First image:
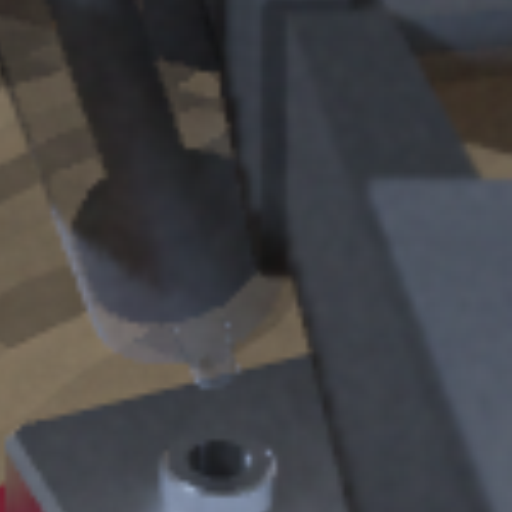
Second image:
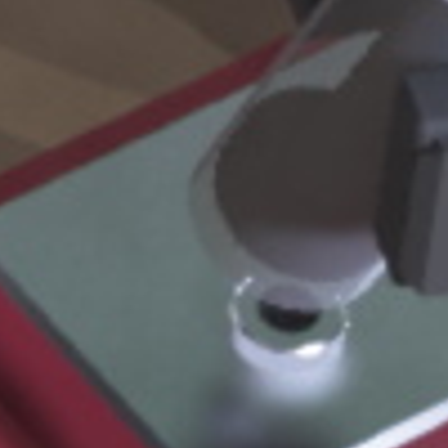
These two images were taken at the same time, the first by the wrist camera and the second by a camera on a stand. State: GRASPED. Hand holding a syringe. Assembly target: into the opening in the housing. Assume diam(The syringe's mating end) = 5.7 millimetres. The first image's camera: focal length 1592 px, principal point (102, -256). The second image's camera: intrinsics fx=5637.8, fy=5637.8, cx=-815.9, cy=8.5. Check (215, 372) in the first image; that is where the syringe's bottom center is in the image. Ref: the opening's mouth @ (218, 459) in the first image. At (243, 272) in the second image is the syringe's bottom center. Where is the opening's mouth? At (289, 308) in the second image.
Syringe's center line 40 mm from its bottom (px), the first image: (110, 59)
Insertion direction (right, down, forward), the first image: [0.02, 0.99, 0.15]
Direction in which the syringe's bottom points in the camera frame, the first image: [0.28, 0.89, 0.37]
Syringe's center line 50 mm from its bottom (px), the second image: (444, 24)
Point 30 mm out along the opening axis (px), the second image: (317, 105)
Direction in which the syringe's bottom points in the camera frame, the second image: [-0.21, 0.50, 0.84]
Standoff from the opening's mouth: 6 mm
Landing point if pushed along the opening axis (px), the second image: (237, 314)
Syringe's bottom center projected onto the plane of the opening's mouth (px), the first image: (216, 429)
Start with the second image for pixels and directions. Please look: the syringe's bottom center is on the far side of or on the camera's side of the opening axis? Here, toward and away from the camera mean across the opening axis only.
Camera's side
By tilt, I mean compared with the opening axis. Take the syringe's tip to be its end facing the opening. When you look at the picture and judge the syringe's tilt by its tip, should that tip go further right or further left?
The tip should go further right.
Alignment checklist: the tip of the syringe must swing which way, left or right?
right
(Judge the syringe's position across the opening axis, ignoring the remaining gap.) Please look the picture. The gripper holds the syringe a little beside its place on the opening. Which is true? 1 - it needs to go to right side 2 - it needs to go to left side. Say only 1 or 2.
1
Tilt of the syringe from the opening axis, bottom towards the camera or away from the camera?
Away
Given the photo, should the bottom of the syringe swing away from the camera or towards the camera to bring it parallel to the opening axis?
Towards
